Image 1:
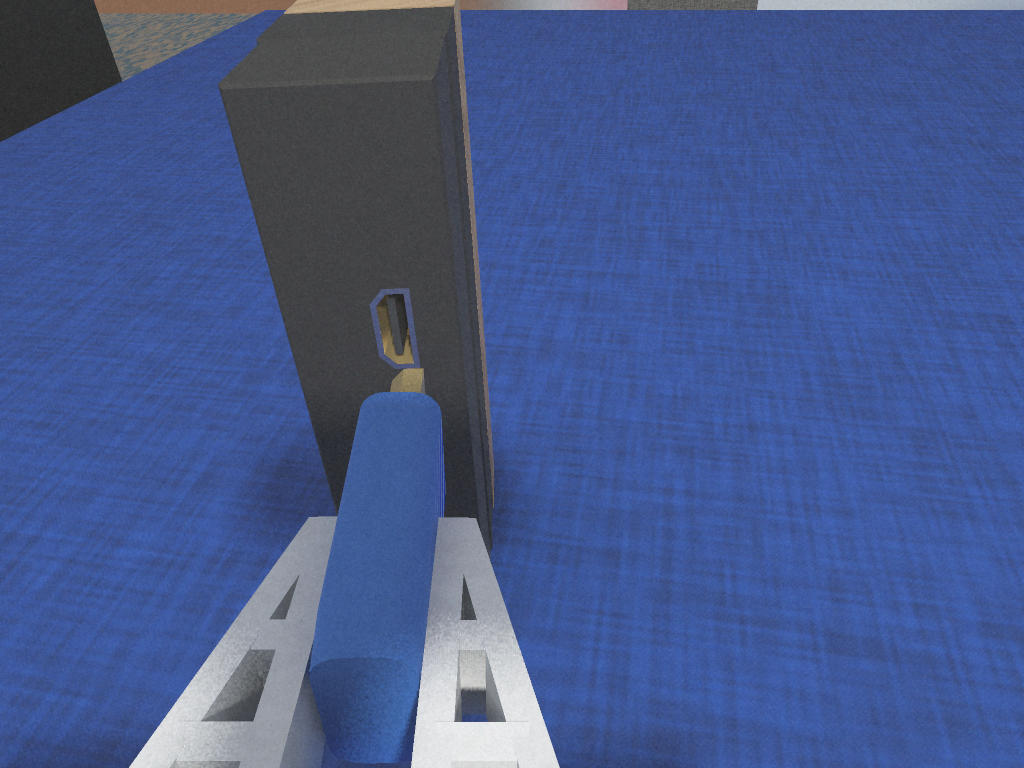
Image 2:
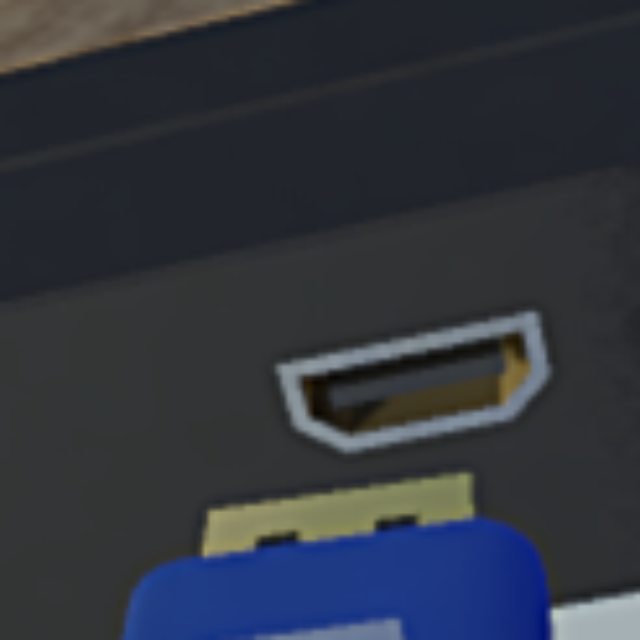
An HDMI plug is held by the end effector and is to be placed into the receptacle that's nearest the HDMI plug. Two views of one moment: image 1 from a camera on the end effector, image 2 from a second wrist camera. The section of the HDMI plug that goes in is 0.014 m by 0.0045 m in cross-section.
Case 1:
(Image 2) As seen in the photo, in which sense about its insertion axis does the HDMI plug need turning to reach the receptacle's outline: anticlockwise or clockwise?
anticlockwise
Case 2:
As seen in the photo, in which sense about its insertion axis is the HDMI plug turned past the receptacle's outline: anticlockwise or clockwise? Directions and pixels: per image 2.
clockwise
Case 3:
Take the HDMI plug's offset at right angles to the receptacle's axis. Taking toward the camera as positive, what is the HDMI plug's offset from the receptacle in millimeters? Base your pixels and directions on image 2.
4.5 mm
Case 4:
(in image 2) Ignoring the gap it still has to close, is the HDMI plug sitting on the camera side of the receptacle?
Yes
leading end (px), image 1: (410, 406)
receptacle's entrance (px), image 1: (394, 330)
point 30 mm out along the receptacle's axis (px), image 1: (370, 450)
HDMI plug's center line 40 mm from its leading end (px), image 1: (378, 660)
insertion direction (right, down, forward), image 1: [-0.01, -0.62, 0.79]
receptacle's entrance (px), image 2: (417, 387)
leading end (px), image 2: (347, 525)
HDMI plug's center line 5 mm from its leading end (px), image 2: (343, 576)
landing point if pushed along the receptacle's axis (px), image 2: (358, 320)
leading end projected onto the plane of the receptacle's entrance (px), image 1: (424, 316)
